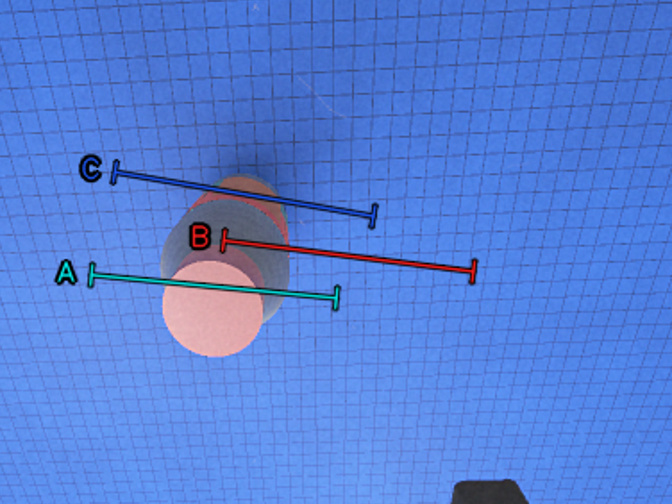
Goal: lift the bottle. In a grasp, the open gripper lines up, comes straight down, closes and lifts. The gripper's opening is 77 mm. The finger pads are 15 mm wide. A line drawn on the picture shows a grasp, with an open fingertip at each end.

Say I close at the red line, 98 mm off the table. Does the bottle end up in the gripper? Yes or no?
No
